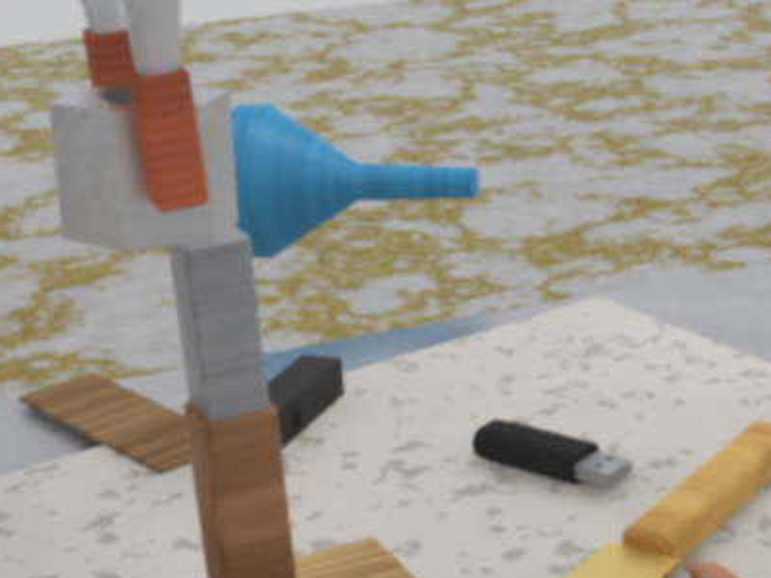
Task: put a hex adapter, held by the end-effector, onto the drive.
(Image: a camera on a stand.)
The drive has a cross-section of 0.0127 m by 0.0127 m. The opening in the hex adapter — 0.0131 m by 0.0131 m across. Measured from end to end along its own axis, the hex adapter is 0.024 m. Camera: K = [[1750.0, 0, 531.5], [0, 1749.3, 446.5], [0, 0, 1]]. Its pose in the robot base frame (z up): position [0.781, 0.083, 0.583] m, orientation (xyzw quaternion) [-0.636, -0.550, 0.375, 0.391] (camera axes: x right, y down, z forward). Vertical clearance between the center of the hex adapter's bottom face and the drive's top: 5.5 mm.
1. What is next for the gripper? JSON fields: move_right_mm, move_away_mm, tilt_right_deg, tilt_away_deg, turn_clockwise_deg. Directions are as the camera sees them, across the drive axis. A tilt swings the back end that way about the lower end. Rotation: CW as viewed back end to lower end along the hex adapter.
{"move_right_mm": 9.8, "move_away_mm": 11.8, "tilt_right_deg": -3, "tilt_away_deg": -3, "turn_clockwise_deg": -4}
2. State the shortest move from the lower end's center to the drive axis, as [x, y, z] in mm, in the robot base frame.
[-12.8, 8.5, 0.0]
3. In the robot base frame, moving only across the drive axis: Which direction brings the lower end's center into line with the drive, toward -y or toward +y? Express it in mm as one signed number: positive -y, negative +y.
-8.5
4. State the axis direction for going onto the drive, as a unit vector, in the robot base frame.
[0.00, 0.00, -1.00]
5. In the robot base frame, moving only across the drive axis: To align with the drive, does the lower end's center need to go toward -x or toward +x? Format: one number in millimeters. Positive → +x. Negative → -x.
-12.8
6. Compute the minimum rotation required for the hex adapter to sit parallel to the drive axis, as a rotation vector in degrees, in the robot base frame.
[3, 4, 0]
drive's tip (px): (207, 235)
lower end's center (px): (152, 230)
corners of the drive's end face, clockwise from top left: (164, 233), (228, 221), (251, 237), (185, 250)
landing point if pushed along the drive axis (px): (156, 260)
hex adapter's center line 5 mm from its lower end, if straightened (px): (148, 204)
